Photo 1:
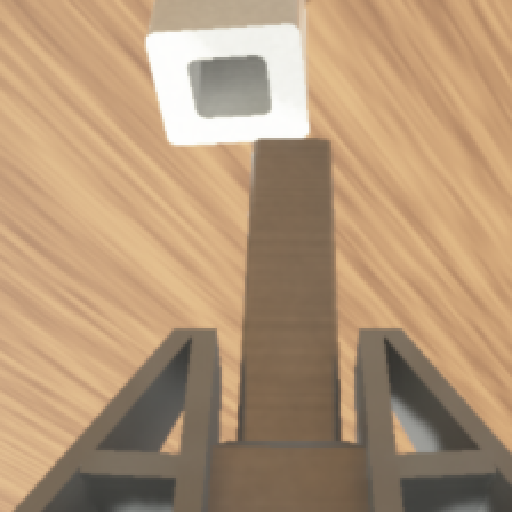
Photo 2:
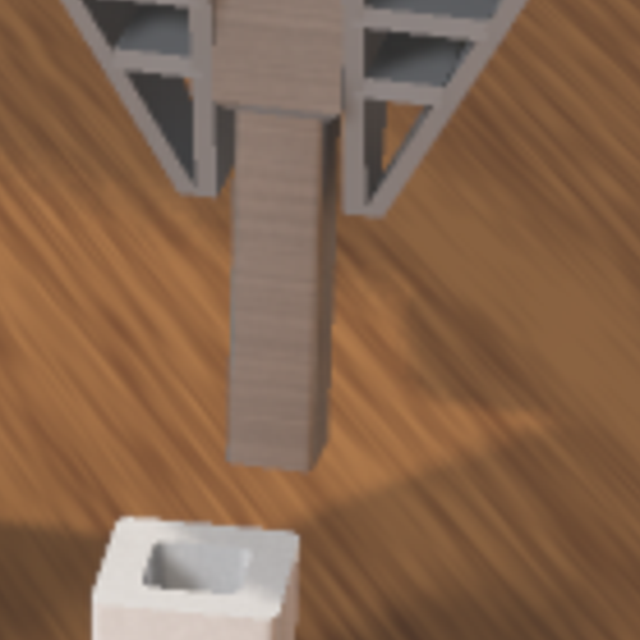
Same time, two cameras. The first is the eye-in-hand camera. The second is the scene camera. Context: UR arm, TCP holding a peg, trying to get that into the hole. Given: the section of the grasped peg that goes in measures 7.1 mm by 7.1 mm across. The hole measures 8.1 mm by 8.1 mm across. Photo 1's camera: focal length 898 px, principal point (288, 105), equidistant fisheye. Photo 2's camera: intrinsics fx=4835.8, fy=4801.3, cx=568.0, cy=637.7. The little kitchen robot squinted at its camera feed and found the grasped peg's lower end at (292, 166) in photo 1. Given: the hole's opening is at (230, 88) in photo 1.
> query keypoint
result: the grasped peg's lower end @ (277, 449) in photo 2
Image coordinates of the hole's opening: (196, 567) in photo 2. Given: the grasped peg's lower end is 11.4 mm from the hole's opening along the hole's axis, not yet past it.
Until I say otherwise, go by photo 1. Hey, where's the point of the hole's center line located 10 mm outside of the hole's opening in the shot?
(225, 158)

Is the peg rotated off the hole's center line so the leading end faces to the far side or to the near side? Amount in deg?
1.8° to the far side

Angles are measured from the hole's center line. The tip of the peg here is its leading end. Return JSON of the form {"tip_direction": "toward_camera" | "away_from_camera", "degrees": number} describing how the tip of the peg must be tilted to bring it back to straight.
{"tip_direction": "toward_camera", "degrees": 1.8}

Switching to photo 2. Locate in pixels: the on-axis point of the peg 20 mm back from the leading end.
(284, 218)

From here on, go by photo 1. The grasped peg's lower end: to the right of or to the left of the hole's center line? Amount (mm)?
6.2 mm right

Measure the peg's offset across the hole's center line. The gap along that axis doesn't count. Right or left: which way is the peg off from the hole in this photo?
It's off to the right.

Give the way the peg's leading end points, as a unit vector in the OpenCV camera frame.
[0.01, -0.65, 0.76]

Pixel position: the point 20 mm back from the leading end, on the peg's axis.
(290, 349)

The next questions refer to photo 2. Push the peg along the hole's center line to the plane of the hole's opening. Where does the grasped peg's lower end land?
(273, 574)

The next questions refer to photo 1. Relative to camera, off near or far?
Near

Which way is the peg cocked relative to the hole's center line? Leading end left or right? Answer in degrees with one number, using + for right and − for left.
0.6

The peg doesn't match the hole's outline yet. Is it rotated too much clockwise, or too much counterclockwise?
It's rotated too much clockwise.

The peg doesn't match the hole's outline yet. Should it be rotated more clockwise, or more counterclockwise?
It should be rotated more counterclockwise.

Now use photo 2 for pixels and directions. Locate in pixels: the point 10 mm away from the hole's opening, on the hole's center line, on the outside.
(199, 458)

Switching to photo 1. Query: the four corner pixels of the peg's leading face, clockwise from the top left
(252, 137), (332, 138), (329, 194), (254, 193)

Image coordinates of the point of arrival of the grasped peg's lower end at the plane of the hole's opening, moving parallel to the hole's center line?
(291, 84)

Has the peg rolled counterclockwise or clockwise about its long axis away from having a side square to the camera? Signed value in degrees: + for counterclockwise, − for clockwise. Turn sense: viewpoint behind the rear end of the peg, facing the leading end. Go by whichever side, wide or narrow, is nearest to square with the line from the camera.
0.2

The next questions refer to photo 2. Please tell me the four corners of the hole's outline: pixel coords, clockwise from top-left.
(154, 539), (252, 548), (239, 595), (139, 586)

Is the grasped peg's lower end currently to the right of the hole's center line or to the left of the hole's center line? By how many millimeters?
6.2 mm right

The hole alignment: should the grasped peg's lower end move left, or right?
left

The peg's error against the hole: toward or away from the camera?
Toward
